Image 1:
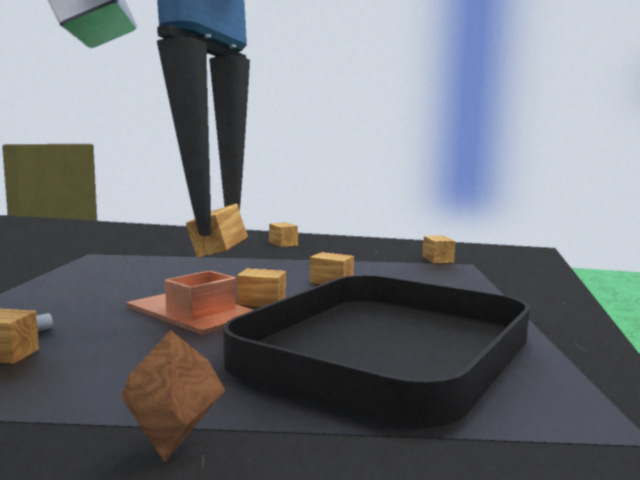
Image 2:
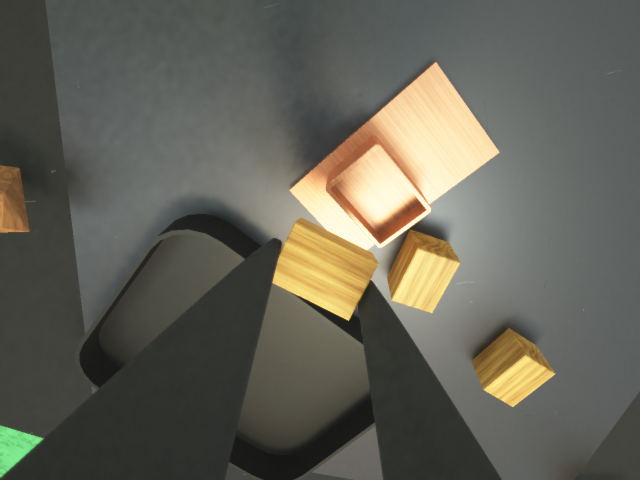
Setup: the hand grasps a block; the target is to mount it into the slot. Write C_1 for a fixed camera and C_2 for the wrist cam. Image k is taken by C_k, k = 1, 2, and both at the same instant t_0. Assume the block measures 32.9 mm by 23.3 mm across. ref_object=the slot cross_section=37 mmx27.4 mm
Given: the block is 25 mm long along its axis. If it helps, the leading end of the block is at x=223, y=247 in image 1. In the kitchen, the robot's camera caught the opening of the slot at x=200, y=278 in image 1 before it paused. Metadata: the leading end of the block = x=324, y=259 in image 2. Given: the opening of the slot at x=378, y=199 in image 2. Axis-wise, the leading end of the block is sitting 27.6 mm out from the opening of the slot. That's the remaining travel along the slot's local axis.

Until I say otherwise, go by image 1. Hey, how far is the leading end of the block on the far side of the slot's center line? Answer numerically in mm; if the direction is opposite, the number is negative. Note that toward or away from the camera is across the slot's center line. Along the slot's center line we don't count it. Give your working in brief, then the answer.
Image 1: leading end at x=223, y=247, slot at x=200, y=278
Image 2: leading end at x=324, y=259, slot at x=378, y=199
Let g be the gap along the axis, d the offset away from image 1's camera, and s the offset to the right in image 1
s ≈ 16.2 mm
In image 1 it looks 20.9 mm out along the axis: 0.97 g + 0.24 d = 20.9
In image 2 it looks -27.9 mm across the axis (right is positive): 0.97 d - 0.24 s = -27.9
Solving: g = 27.7 mm, d = -24.8 mm
Answer: -24.8
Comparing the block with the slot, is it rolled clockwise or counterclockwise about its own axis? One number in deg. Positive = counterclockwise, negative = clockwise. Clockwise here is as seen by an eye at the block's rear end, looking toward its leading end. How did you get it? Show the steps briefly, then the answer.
Across its leading end, its midline runs from x=209, y=250 to x=237, y=243
Matched to the slot, that would run from x=213, y=248 to x=233, y=245
So it's rolled about 23° counterclockwise
Answer: 23
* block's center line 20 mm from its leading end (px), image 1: x=214, y=219
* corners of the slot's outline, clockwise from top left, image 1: x=167, y=279, x=208, y=271, x=232, y=277, x=191, y=286
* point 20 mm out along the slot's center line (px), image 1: x=200, y=251
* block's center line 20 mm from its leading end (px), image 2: x=322, y=269
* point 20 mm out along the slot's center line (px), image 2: x=382, y=215
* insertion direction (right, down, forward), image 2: [0.06, -0.42, 0.91]
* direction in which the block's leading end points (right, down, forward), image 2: [0.04, -0.12, 0.99]
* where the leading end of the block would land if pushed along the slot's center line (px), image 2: x=326, y=233
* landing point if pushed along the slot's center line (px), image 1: x=223, y=286
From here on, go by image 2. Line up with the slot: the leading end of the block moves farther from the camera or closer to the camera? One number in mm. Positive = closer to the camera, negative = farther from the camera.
15.6
